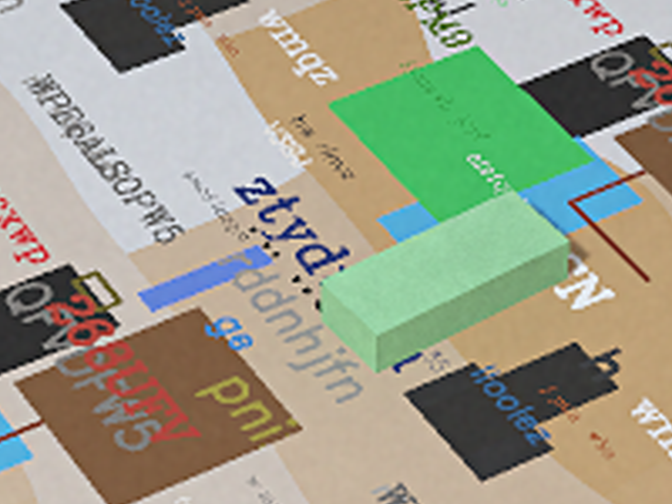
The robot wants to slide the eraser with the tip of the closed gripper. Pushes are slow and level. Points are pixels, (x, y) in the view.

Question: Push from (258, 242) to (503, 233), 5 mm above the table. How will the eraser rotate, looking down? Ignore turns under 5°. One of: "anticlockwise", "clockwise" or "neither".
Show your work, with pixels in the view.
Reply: In the view, it goes mostly right.
The center of mass is at (445, 279). Projected to the push's height, it's at (444, 283).
The push's line passes above the center of mass.
Pushing right, above the center of mass, turns it clockwise.
Answer: clockwise
